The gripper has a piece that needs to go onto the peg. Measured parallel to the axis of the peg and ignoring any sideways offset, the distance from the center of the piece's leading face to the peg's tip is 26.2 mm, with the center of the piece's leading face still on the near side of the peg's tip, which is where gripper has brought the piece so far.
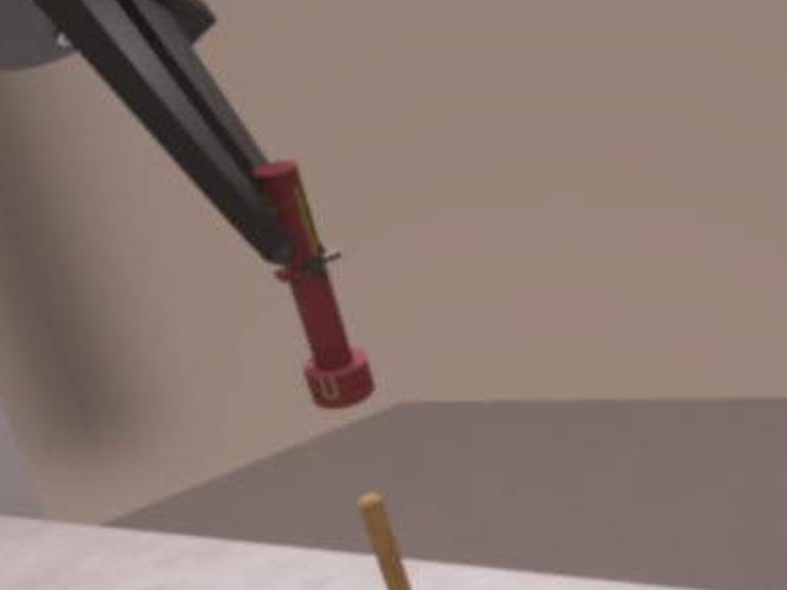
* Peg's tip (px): (368, 497)
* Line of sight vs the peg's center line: 73 deg
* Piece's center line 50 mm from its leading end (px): (282, 194)

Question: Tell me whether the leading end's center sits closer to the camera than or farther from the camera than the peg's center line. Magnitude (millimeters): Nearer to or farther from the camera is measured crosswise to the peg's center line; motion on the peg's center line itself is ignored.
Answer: Farther, 6.0 mm
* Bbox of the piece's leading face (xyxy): [313, 378, 375, 410]

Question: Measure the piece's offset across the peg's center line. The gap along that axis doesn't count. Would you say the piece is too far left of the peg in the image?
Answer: No

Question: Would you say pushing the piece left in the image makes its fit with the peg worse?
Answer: No
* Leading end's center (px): (344, 393)
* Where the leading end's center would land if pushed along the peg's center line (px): (375, 488)
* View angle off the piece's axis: 64 deg

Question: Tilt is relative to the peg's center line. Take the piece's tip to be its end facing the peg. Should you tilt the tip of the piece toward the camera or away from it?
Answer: toward
